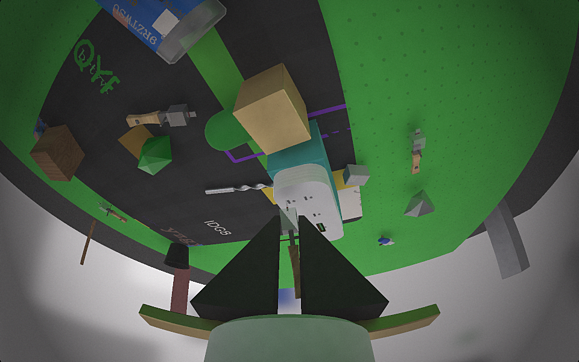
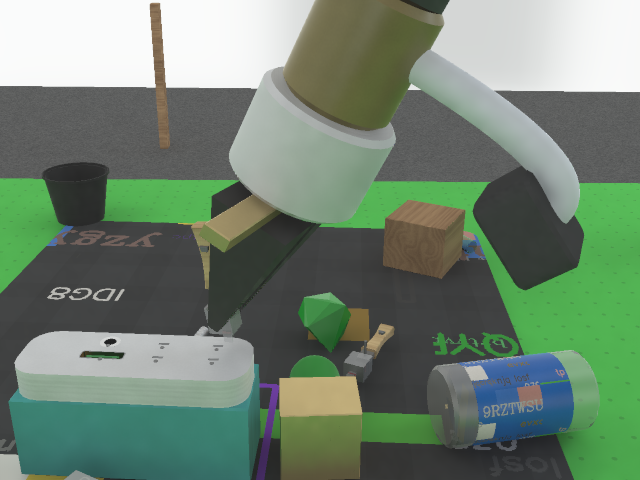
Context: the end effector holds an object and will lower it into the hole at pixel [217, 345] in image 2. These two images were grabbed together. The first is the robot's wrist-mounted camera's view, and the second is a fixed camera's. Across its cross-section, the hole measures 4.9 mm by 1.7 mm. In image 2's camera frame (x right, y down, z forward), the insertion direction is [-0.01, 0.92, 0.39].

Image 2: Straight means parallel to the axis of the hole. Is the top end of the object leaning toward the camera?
Yes
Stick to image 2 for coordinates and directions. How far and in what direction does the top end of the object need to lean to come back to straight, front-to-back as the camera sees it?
2° away from the camera
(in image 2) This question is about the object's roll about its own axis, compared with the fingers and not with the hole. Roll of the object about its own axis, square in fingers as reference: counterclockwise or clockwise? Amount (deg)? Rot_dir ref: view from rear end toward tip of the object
Unclear from this view: somewhere between 9° clockwise and 31° counterclockwise. I'd look again from closer, or from another side.
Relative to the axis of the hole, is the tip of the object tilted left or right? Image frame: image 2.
Right
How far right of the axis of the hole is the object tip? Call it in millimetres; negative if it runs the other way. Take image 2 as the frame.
5.3
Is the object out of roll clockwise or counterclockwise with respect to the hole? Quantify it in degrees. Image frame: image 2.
Can't tell exactly from this view: probably between 44° clockwise and 3° clockwise. I'd look again from closer, or from another side.
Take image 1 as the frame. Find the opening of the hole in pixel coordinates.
(288, 201)
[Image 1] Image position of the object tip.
(286, 201)
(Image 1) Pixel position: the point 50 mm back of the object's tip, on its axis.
(297, 278)
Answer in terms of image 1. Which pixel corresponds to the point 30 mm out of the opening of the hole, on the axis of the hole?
(290, 243)
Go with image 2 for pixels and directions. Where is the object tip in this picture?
(229, 341)
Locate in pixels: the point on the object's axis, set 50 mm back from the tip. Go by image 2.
(208, 248)
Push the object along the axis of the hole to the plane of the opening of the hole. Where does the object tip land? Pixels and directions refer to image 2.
(229, 346)
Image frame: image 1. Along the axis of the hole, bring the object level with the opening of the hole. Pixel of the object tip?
(286, 198)
